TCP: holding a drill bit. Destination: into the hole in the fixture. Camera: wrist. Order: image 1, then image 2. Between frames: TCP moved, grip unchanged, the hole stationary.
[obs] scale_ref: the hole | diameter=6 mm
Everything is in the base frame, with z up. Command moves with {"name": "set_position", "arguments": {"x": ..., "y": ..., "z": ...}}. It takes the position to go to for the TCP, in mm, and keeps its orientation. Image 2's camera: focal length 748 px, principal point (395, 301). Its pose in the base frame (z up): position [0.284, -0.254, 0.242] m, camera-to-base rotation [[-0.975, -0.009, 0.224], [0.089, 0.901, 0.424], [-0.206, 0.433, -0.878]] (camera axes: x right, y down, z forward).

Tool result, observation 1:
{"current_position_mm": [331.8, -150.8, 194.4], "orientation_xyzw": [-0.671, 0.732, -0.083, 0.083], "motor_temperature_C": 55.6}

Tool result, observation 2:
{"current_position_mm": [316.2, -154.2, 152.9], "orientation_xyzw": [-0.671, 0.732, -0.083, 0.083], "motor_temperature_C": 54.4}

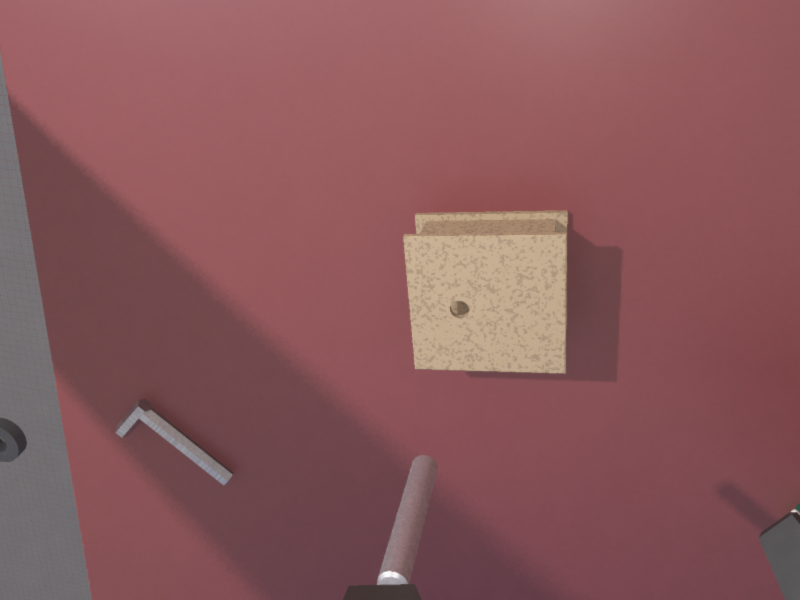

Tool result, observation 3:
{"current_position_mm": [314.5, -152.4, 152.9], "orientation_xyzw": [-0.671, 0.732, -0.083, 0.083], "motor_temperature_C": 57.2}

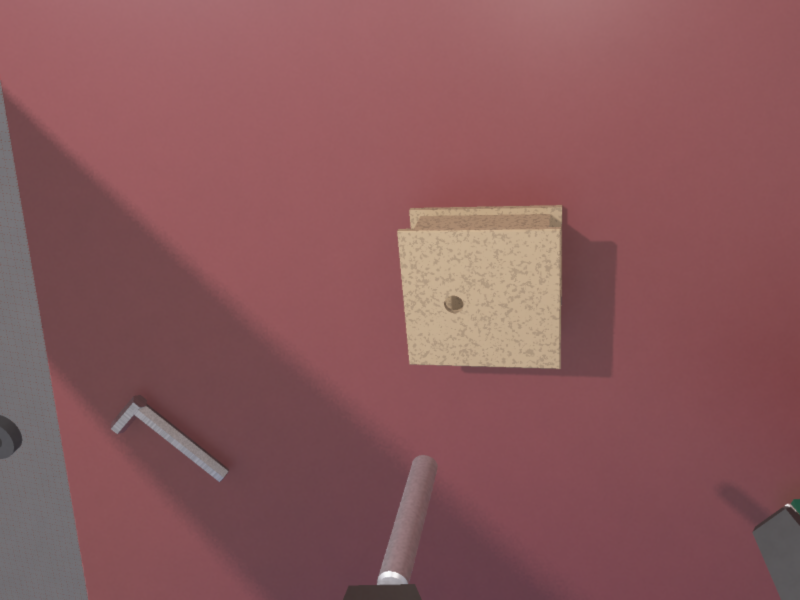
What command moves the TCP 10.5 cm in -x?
{"name": "set_position", "arguments": {"x": 209.5, "y": -152.4, "z": 152.9}}
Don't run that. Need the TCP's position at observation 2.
[316.2, -154.2, 152.9]
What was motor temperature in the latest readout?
57.2 C
